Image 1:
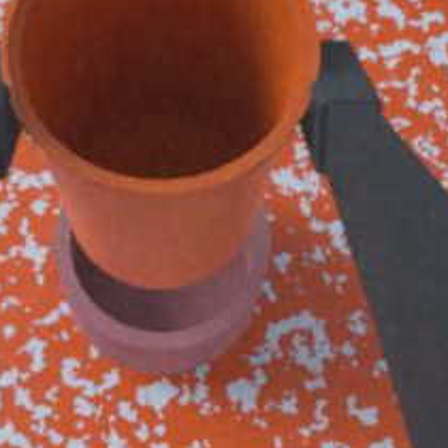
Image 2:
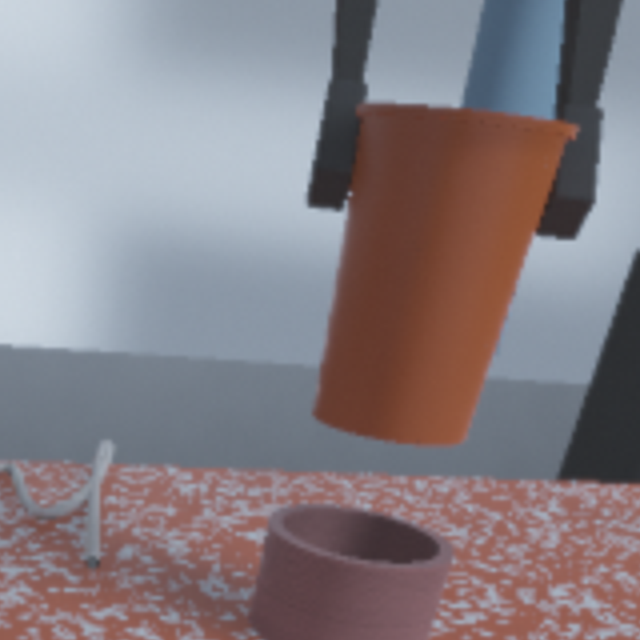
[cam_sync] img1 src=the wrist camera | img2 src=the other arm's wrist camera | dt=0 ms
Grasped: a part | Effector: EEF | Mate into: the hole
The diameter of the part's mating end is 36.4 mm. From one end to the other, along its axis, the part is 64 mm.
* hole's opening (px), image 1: (162, 239)
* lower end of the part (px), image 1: (162, 196)
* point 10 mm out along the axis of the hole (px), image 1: (162, 225)
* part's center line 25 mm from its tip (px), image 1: (162, 147)
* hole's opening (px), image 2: (360, 533)
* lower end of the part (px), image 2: (387, 425)
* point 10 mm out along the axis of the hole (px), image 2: (369, 495)
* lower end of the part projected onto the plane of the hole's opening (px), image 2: (360, 533)
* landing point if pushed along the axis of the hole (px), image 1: (162, 239)
